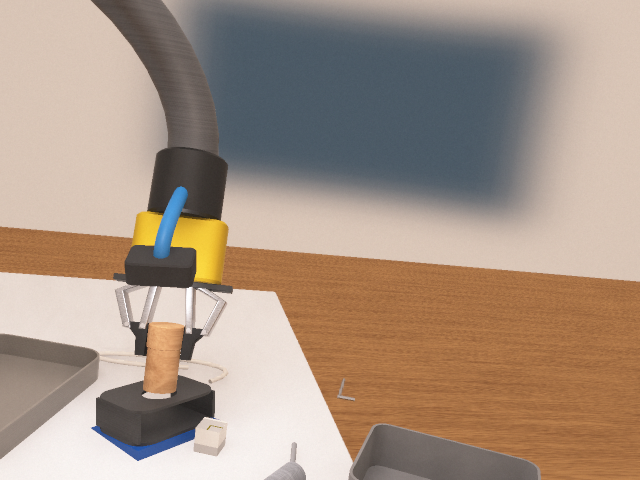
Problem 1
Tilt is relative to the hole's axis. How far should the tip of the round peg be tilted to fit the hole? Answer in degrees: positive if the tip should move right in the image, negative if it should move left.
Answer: +6.0°

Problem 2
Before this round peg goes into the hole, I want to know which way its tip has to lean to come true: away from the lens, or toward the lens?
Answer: Away from the lens

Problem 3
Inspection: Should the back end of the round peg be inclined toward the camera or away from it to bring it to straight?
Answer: The back end should be inclined 4.2° toward the camera.
